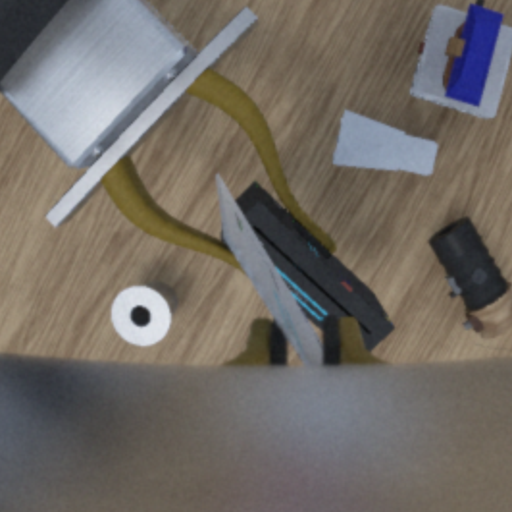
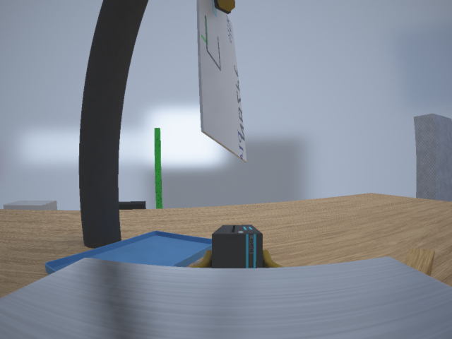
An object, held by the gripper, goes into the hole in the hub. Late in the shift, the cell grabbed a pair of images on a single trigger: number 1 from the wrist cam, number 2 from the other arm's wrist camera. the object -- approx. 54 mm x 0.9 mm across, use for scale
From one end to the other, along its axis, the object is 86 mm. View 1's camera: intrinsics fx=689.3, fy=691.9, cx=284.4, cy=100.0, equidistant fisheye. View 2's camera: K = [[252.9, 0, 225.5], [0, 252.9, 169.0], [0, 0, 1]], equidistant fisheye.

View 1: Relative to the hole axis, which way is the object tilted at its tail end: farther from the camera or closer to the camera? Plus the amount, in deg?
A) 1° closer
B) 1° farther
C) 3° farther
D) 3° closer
D
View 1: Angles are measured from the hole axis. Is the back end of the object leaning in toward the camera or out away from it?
toward
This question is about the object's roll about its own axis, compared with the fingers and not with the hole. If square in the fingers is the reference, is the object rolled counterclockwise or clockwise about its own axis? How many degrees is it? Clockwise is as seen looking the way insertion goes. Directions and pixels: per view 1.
counterclockwise, 30°
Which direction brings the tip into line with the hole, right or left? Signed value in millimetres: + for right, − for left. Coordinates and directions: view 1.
11
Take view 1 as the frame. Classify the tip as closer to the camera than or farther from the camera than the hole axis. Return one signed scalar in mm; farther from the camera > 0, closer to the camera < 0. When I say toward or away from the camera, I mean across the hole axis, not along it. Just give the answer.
-21
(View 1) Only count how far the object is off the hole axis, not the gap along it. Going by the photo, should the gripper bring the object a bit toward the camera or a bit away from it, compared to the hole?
A bit away from the camera, 21 mm.
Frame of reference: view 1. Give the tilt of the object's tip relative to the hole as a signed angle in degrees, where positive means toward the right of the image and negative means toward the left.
-3°
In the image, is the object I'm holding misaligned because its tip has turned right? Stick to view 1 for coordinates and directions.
No
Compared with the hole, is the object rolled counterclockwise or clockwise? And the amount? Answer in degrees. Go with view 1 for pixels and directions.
clockwise, 15°
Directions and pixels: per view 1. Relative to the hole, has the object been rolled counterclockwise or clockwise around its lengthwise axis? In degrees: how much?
clockwise, 15°
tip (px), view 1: [267, 258]
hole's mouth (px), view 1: [313, 282]
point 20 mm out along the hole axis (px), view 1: [321, 303]
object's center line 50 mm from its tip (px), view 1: [290, 313]
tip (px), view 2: [229, 151]
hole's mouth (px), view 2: [233, 227]
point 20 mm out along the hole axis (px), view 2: [233, 185]
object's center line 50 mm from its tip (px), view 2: [221, 45]
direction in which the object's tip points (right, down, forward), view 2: [0.07, 0.98, -0.16]
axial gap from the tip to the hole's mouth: 31 mm
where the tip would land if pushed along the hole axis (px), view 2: [230, 231]
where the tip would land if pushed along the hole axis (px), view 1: [263, 231]
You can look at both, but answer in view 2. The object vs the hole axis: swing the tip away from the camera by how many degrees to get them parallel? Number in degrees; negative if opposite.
0
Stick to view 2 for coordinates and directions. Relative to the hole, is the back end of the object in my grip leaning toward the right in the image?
No
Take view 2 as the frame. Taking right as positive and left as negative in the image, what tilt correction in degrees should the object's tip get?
-4°
